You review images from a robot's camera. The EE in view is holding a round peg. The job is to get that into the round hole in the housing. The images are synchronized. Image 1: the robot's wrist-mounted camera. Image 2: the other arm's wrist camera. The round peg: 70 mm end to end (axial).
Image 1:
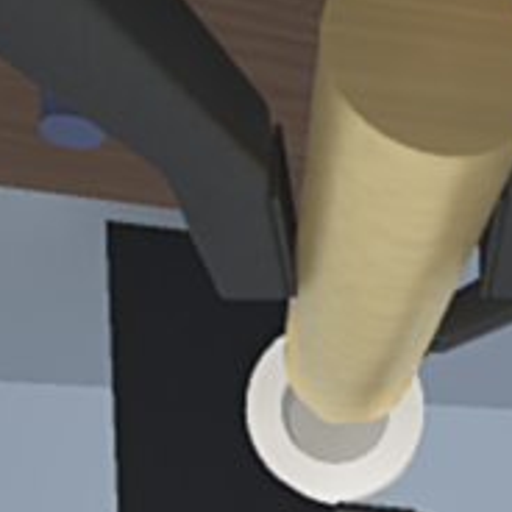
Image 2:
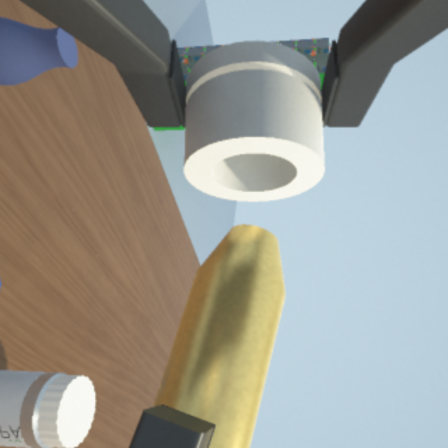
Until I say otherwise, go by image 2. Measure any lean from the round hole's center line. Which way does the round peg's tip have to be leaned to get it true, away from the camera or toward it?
Toward
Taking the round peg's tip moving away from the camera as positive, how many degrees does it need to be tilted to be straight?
-9.3°
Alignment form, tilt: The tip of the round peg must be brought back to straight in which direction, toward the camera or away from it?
The tip must be brought back 9.3° toward the camera.
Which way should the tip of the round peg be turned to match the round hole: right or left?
Left
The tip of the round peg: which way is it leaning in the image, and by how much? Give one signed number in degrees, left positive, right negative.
-14.5°
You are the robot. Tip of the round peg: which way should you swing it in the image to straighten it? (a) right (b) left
b
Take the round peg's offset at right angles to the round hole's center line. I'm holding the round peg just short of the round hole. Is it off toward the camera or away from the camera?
It's off toward the camera.
